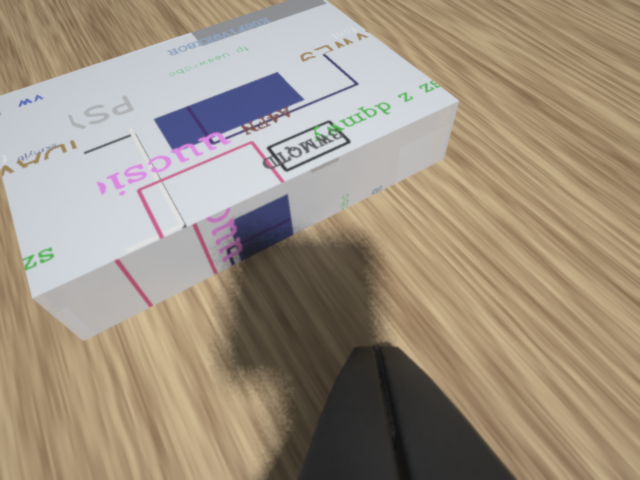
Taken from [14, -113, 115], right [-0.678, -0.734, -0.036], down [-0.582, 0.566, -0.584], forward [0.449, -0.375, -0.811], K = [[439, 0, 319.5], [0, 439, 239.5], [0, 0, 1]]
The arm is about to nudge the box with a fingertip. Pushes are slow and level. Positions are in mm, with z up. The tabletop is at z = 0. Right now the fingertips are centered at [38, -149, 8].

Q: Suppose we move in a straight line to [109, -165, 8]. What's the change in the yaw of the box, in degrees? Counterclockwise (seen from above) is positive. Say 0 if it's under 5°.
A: 0

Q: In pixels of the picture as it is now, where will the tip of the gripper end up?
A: [255, 175]
